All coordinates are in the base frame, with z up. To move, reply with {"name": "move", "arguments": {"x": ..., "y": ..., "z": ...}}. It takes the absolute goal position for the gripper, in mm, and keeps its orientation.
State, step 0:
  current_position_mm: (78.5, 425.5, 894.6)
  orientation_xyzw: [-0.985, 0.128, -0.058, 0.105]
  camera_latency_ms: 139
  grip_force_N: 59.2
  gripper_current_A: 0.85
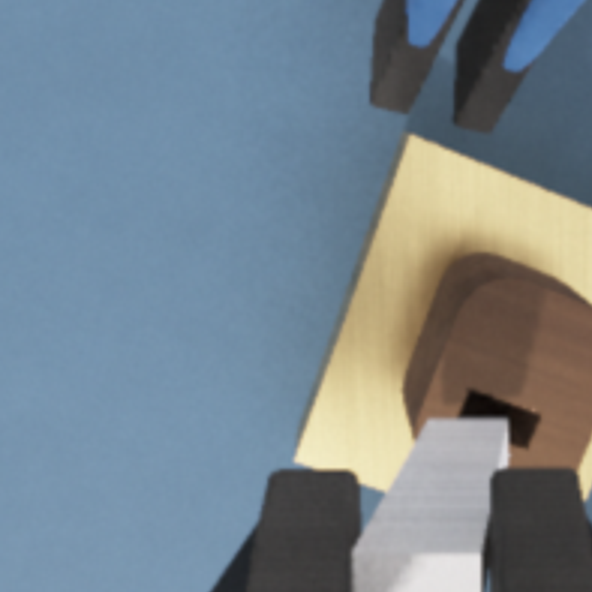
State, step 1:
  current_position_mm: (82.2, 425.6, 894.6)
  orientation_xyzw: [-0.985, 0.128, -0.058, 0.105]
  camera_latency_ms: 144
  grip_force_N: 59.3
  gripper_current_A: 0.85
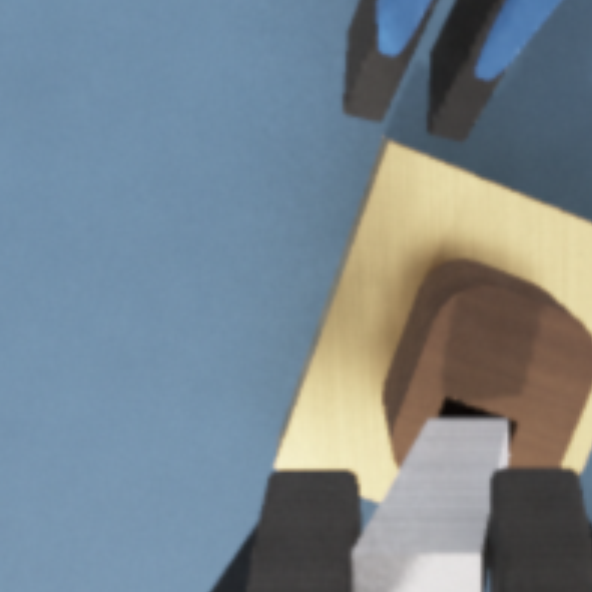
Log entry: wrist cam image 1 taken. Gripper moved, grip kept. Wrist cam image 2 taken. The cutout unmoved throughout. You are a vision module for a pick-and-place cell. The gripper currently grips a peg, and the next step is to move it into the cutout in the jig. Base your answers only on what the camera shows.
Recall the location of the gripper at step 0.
(78.5, 425.5, 894.6)
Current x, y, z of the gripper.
(82.2, 425.6, 894.6)
